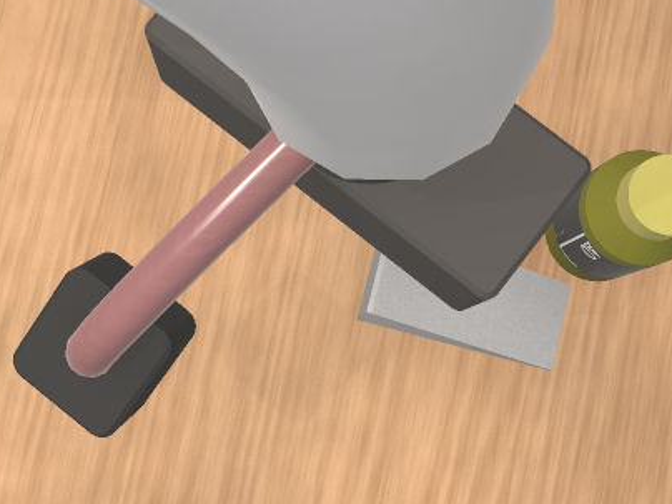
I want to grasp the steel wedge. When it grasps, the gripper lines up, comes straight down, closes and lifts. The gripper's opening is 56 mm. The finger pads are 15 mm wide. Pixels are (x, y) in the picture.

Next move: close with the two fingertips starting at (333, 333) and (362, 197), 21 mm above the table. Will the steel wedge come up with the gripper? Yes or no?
No
